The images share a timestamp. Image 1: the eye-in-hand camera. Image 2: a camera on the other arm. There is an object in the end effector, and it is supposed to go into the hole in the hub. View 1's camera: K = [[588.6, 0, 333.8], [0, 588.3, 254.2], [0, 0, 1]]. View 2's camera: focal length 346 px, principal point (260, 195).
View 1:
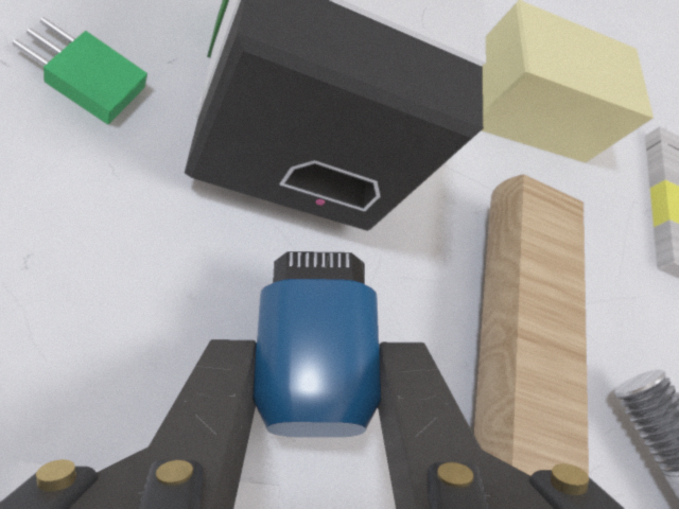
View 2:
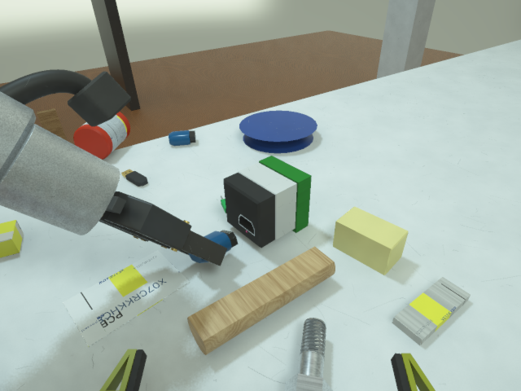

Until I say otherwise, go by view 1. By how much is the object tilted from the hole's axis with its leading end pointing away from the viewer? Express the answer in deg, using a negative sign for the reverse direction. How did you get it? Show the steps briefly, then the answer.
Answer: Leading end at (319, 263)
30 mm back along its center line: (317, 391)
If it were straight, that would be at (303, 392)
The difference has a component of 2.1 px toward the viewer
At about 1.09 px/mm, that's 2.1 / 1.09 = 1.9 mm
Its rear end leans asin(1.9 / 30) = 4° that way, so its leading end points away from the viewer
Answer: 4
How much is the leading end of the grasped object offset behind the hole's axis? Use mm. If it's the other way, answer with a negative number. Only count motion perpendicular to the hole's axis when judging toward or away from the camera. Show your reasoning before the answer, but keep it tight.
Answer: View 1: leading end at (319, 263), hole at (334, 185)
View 2: leading end at (229, 236), hole at (246, 224)
Let g be the gap along the axis, d the offset away from view 1's camera, and s the offset to the right in view 1
s ≈ -1.3 mm
In view 1 it looks 18.2 mm out along the axis: 0.84 g + 0.54 d = 18.2
In view 2 it looks 2.6 mm across the axis (down is positive): 0.9 d + 0.43 s = 2.6
Solving: g = 19.4 mm, d = 3.5 mm
Answer: 3.5
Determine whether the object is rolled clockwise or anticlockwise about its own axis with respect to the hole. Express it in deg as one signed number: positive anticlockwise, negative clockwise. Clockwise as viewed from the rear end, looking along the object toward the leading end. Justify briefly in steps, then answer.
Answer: Across its leading end, its midline runs from (274, 262) to (364, 264)
Matched to the hole, that would run from (276, 254) to (359, 271)
So it's rolled about 22° anticlockwise
Answer: 22
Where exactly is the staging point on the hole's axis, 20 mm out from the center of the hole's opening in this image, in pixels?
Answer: (325, 259)
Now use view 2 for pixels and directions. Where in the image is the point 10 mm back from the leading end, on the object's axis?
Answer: (220, 241)
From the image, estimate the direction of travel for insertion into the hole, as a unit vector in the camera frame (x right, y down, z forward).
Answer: [0.76, -0.38, 0.53]
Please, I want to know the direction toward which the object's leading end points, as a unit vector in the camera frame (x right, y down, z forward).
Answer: [0.71, -0.33, 0.62]
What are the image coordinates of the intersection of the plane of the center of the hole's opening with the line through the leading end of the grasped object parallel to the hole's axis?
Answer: (246, 227)
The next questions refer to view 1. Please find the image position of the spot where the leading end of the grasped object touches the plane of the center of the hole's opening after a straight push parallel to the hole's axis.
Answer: (327, 192)
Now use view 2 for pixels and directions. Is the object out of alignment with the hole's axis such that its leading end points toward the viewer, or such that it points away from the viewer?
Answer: away
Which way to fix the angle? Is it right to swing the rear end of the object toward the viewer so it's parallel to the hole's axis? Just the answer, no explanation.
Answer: no
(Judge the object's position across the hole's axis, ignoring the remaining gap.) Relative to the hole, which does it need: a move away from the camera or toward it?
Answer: toward
